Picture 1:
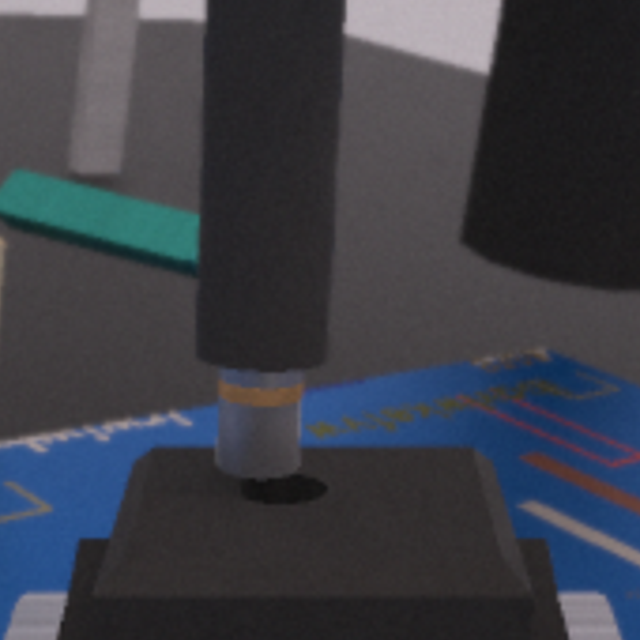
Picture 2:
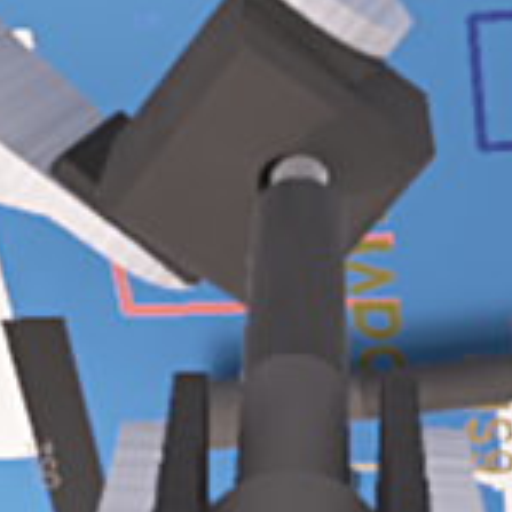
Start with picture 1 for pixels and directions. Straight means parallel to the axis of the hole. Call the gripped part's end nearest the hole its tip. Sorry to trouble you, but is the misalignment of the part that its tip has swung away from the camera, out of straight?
No

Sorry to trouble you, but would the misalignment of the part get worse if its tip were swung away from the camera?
No

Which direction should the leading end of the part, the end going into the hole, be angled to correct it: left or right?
right

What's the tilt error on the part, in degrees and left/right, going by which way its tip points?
3° left

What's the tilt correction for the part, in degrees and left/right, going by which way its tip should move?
3° right

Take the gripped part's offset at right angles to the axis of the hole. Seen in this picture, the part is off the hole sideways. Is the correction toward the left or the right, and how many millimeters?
Toward the right, 1 mm

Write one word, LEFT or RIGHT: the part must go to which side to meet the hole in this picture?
RIGHT

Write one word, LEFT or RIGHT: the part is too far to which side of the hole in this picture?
LEFT
